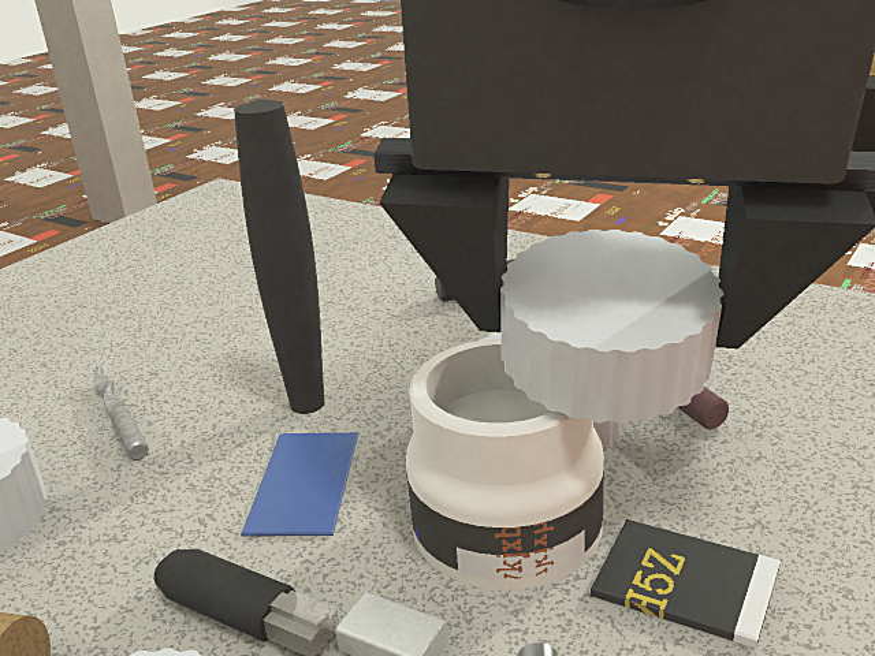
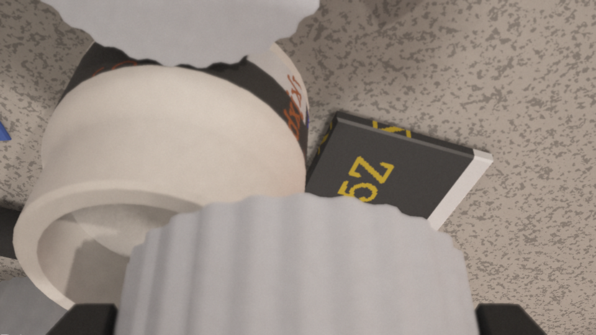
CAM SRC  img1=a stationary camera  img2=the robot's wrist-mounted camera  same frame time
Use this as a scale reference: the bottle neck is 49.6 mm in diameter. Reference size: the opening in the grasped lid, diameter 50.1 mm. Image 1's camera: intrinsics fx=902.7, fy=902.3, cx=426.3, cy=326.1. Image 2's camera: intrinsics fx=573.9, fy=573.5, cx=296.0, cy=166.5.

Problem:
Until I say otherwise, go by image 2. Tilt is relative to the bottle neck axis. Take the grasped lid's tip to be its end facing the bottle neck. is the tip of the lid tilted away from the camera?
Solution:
no

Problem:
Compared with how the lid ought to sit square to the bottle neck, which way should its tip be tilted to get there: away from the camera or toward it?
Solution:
Away from the camera

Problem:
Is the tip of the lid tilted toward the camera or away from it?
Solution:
toward

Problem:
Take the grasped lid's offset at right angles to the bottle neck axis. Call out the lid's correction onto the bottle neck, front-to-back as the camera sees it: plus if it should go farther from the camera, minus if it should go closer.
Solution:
+12 mm

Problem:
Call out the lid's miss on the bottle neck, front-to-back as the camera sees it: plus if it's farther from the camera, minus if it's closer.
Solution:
-12 mm

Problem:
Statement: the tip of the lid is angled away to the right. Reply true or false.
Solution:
false

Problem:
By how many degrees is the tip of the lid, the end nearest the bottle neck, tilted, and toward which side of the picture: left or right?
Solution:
4° to the left

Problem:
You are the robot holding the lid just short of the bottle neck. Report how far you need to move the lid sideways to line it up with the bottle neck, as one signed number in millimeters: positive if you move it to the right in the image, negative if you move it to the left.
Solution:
-26 mm

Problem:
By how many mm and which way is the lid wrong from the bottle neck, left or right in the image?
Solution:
26 mm right
